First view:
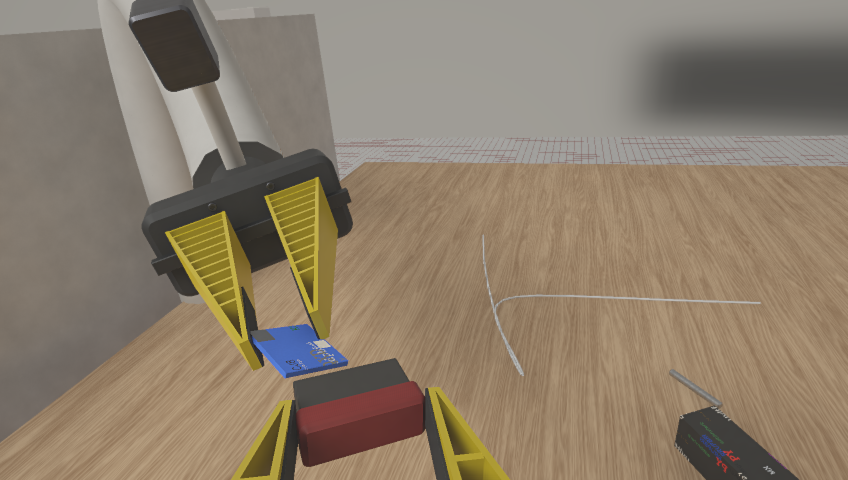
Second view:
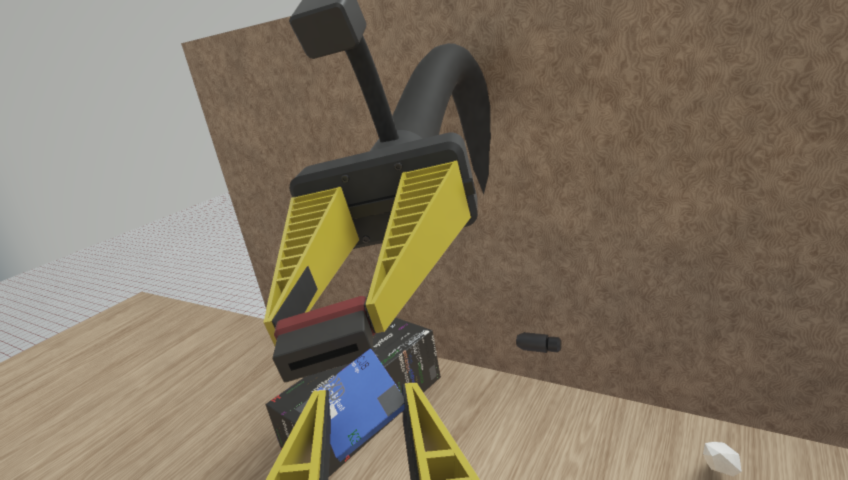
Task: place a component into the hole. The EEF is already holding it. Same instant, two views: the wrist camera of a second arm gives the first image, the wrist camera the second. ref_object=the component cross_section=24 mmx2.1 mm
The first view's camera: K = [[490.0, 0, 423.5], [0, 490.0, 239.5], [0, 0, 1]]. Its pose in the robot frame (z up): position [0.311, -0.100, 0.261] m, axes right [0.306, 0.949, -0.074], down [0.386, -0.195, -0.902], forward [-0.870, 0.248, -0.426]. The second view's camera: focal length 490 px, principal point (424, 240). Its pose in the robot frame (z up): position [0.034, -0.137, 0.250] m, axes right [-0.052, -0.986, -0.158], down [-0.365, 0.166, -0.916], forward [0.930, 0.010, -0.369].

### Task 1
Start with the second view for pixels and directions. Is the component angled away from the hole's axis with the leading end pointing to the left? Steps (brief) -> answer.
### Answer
Leading end at (342, 372)
30 mm back along its center line: (371, 426)
If it were straight, that would be at (341, 440)
The difference has a component of 29.9 px to the right
At about 3.6 px/mm, that's 29.9 / 3.6 = 8.3 mm
Its tail end leans asin(8.3 / 30) = 16° that way, so its leading end points to the left
Final answer: yes
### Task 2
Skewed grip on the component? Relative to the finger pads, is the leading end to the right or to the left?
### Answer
left
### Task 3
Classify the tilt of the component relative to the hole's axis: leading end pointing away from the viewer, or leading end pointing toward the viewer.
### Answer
away
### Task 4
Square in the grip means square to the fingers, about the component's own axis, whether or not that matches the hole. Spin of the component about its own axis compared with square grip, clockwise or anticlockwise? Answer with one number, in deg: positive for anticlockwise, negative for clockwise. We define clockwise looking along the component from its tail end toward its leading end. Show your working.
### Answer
Across its leading end, its midline runs from (312, 395) to (371, 350)
Square in the fingers, that would run from (306, 381) to (376, 364)
So it's rolled about 30° anticlockwise
Final answer: +30
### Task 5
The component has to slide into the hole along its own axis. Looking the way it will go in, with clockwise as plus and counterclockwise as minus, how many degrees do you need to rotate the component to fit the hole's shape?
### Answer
+14°
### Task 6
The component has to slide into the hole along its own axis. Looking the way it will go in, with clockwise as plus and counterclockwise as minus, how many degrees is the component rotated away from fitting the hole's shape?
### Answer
-14°
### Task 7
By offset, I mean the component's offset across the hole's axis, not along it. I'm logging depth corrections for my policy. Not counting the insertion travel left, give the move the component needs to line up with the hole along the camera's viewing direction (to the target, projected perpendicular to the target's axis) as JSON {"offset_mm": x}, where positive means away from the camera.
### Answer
{"offset_mm": 2.2}
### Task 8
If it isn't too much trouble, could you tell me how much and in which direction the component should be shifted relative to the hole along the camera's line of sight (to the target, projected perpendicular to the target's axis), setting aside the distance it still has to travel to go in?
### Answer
2.2 mm away from the camera
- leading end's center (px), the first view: (318, 369)
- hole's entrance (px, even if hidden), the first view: (347, 383)
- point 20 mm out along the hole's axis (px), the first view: (333, 350)
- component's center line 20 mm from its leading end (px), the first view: (292, 343)
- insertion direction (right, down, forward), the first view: [0.38, 0.34, -0.86]
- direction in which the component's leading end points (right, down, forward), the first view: [0.64, 0.29, -0.71]
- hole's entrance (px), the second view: (323, 357)
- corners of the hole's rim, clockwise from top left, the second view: (287, 363), (356, 343), (359, 350), (291, 371)
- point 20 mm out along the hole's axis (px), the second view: (320, 394)
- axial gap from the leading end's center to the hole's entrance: 11.7 mm
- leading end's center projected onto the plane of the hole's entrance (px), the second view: (343, 352)
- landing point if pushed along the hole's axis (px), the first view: (325, 390)
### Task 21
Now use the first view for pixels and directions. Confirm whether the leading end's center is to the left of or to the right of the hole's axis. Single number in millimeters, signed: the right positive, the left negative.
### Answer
-7.1
